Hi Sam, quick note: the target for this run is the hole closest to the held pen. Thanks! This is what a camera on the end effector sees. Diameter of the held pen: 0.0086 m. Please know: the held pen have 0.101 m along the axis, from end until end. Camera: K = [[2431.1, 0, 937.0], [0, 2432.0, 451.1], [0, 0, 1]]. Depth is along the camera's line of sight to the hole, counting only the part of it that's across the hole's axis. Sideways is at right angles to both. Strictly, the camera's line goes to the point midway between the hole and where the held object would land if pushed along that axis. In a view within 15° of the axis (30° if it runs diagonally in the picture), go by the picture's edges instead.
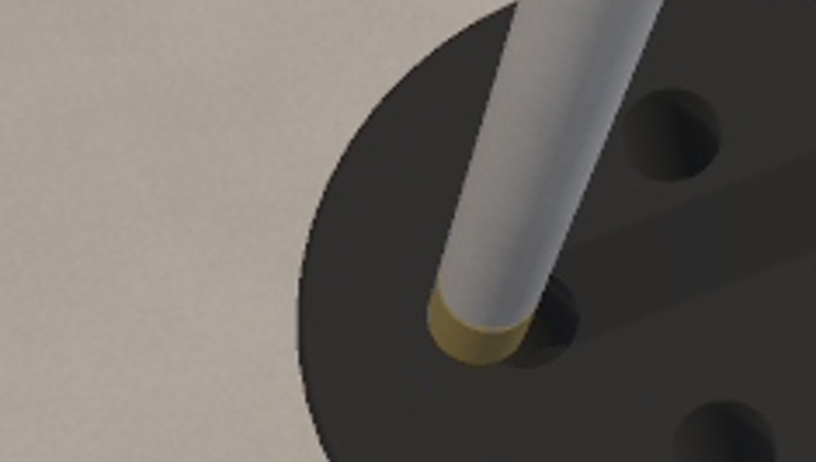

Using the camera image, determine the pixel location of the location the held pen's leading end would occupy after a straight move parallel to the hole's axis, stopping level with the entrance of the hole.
(483, 335)
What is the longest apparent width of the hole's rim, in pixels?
106
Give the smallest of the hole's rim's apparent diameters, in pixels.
97
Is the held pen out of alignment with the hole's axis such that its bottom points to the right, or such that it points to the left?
Left
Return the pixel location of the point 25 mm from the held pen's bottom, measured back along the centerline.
(515, 211)
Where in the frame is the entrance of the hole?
(526, 318)
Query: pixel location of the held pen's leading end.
(476, 321)
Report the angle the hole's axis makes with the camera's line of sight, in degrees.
22
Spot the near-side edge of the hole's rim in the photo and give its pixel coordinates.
(548, 363)
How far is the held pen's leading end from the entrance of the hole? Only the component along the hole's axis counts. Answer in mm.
3.7 mm
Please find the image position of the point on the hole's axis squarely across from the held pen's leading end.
(520, 304)
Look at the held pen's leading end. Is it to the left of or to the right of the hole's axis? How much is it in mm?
4.1 mm left
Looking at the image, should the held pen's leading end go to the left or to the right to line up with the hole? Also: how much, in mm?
4.1 mm right
